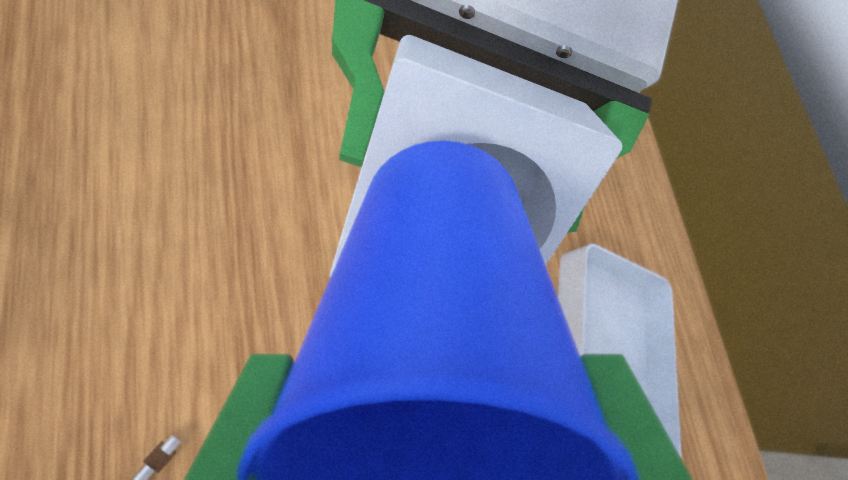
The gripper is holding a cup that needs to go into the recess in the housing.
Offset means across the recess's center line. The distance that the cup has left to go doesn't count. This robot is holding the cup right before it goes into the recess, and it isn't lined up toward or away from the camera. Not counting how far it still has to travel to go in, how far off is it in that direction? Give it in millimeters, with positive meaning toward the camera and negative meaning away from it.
+11 mm

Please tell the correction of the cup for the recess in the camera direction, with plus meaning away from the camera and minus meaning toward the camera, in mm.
+11 mm

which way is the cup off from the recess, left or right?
left

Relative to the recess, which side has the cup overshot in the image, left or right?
Left

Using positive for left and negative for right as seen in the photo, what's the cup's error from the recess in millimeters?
+9 mm

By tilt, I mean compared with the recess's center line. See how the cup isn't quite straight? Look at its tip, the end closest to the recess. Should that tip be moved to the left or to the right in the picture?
Left
